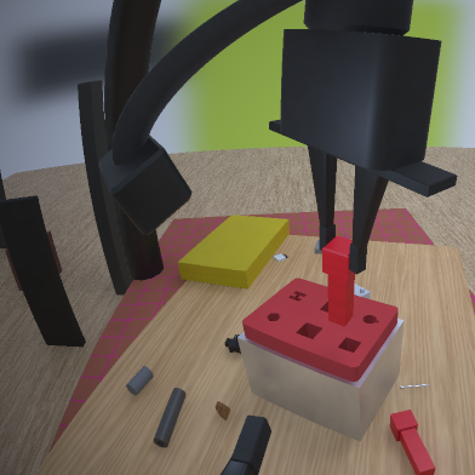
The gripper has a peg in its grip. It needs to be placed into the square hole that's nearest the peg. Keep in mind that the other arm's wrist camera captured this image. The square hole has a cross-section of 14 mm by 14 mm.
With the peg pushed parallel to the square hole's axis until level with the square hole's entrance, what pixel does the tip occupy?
(342, 347)
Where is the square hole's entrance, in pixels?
(349, 344)
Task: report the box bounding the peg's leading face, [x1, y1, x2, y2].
[328, 309, 353, 326]
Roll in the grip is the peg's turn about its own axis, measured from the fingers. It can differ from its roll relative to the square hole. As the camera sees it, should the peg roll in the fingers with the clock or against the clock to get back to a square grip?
with the clock
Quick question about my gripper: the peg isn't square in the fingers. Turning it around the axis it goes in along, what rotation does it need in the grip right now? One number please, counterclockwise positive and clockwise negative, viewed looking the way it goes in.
-20°
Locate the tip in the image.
(340, 318)
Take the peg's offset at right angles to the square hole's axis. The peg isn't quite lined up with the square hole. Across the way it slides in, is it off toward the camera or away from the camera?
toward
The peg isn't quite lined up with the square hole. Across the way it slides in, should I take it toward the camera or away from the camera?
away
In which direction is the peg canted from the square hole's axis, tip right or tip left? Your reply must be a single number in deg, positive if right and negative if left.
-2
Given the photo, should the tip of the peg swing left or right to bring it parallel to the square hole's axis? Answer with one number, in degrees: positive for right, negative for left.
2
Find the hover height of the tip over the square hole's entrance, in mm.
29.0 mm
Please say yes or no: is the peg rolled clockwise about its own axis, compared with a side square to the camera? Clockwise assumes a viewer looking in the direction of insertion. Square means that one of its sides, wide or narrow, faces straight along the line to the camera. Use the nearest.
Yes
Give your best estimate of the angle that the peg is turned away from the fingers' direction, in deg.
0°
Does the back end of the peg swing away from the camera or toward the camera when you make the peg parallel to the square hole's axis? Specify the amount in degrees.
Away, 7°
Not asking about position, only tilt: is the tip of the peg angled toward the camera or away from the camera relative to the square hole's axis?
Away
